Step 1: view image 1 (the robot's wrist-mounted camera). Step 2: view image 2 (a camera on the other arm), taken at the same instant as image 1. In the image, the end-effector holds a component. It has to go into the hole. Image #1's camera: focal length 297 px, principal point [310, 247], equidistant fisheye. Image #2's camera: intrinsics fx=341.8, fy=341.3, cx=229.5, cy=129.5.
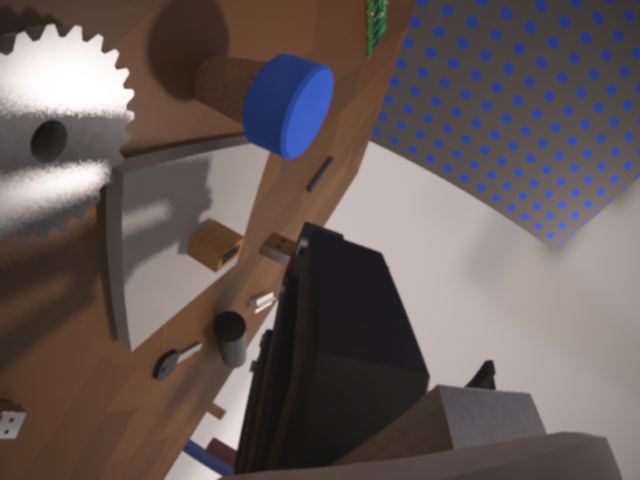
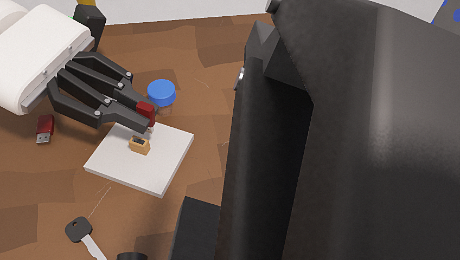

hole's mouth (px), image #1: [230, 254]
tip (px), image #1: [266, 242]
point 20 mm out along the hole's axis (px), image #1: [274, 279]
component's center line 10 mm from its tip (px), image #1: [289, 252]
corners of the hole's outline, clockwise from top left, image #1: [222, 256], [240, 243], [238, 252], [220, 266]
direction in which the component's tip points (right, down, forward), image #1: [-0.91, -0.41, 0.08]
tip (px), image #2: [147, 130]
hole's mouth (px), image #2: [138, 140]
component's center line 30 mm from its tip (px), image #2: [145, 109]
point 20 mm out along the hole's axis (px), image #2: [134, 128]
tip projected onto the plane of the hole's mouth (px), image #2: [148, 136]
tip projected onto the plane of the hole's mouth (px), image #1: [244, 230]

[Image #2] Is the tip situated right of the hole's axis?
yes

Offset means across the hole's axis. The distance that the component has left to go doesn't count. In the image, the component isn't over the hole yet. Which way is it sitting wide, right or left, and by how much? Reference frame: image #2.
Right, 11 mm

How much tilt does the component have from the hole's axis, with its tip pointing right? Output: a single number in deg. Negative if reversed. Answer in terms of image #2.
-4.7

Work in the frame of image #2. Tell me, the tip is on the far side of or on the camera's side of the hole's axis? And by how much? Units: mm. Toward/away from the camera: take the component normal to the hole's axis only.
far side, 2 mm

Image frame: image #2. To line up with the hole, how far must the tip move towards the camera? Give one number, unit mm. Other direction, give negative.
+2

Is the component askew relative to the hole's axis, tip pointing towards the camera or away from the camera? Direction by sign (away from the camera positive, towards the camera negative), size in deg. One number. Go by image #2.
+2.0
